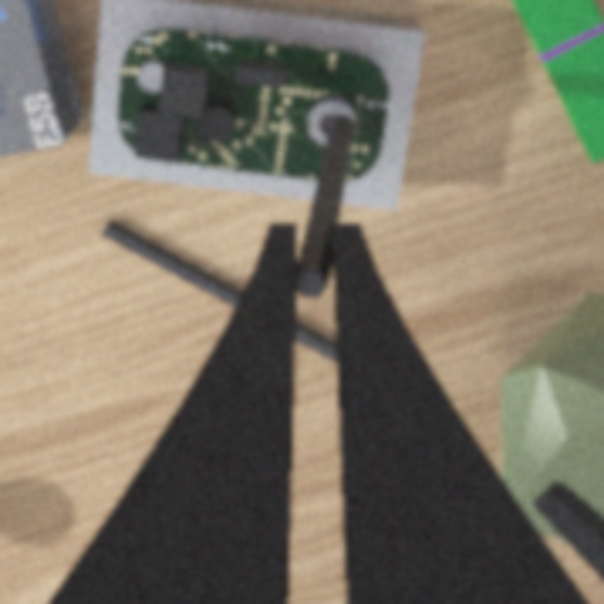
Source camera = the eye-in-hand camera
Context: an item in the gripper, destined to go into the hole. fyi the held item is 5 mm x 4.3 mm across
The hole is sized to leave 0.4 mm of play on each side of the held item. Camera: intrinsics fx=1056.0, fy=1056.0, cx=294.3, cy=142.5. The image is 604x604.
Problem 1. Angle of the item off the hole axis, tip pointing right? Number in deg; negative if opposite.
5.7
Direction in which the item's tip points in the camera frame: [0.11, -0.34, 0.94]
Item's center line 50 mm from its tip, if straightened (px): (354, 207)

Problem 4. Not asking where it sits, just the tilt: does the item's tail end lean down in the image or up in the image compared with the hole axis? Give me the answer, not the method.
Down

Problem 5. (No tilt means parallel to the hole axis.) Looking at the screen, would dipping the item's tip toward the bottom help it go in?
Yes
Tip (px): (342, 124)
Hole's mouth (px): (332, 125)
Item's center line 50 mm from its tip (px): (321, 228)
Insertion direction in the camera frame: [0.01, -0.27, 0.96]

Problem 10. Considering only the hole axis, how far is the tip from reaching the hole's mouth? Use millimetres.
Hard to tell when looking along the axis: roughly 0 to 10 mm. A side view would help.

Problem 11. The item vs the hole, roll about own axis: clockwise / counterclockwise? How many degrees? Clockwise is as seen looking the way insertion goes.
Hard to tell from this view: somewhere between 18.0° clockwise and 16.0° counterclockwise. I'd look again from closer, or from another side.

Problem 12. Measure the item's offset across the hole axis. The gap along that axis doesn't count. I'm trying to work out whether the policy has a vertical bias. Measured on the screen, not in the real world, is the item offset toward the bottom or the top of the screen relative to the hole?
Top
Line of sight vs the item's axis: 19.0°
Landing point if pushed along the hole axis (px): (341, 115)
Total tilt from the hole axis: 7.0°
